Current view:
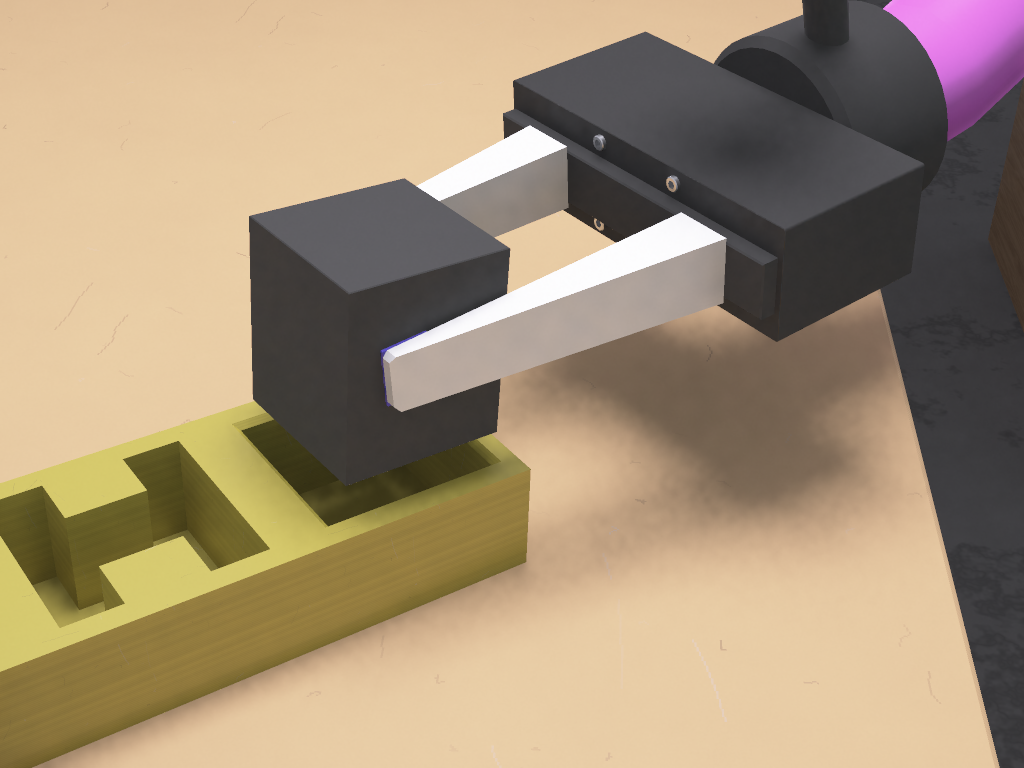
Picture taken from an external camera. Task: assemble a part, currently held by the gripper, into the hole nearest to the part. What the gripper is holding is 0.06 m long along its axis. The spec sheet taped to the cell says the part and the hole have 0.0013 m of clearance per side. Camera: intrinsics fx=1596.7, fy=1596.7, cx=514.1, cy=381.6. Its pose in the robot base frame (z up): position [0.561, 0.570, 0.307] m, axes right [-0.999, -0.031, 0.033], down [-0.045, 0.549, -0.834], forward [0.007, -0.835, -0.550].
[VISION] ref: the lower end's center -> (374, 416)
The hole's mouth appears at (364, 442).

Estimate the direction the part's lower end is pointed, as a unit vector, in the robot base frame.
[0.03, 0.03, -1.00]
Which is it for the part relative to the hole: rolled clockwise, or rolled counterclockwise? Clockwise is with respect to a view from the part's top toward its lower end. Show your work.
Across its lower end, its midline runs from (297, 441) to (446, 392)
Matched to the hole, that would run from (295, 439) to (448, 394)
So it's rolled about 3° counterclockwise
Answer: counterclockwise
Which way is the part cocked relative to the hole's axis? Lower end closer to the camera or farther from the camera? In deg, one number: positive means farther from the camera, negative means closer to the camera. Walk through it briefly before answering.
Lower end at (374, 416)
50 mm back along its center line: (377, 263)
If it were straight, that would be at (371, 265)
The difference has a component of 2.4 px farther from the camera
At about 1.79 px/mm, that's 2.4 / 1.79 = 1.3 mm
Its top leans asin(1.3 / 50) = 1° that way, so its lower end points closer to the camera
Answer: -1
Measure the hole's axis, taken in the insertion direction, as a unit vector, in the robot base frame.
[0.00, 0.00, -1.00]
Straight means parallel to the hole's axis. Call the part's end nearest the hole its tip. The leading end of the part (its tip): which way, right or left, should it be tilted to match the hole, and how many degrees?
Right, 2°
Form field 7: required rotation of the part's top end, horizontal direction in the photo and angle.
Left, 2°
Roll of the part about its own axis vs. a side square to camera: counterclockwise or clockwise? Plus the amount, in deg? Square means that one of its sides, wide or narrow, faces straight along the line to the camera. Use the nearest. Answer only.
counterclockwise, 34°
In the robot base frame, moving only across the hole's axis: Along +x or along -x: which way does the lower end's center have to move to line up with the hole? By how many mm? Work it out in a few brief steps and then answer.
Move right ≈ -2.8 mm, along [-0.99, -0.12, 0.00]
Move farther from the camera ≈ -1.4 mm, along [0.12, -0.99, 0.00]
x: -2.8 × -0.99 + -1.4 × 0.12 = 2.6 mm
Answer: +x, 2.6 mm
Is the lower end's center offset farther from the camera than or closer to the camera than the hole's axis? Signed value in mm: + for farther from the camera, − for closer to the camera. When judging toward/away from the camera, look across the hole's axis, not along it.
1.4
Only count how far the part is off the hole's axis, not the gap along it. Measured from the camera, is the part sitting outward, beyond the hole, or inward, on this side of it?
Outward
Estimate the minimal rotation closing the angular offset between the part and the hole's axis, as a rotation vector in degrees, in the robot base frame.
[-2, 2, 0]
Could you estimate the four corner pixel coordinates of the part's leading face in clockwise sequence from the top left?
(252, 400), (398, 354), (496, 432), (345, 486)
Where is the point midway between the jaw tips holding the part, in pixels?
(331, 336)
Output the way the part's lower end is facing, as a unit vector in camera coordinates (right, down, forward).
[-0.07, 0.85, 0.52]
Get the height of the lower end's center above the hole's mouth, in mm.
8.3 mm
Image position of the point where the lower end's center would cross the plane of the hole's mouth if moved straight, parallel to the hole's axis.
(374, 439)
